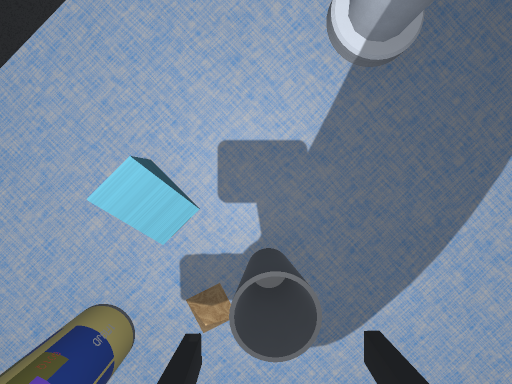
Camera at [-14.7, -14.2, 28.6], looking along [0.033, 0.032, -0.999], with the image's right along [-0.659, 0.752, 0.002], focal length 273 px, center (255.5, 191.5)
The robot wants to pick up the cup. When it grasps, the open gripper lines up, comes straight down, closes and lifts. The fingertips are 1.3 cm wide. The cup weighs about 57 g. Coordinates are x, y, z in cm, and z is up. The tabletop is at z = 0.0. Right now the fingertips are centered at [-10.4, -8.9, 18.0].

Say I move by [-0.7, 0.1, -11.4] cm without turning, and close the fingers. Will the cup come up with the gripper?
No

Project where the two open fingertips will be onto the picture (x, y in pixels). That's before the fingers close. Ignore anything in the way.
[235, 257] and [314, 255]

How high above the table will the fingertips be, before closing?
6.5 cm
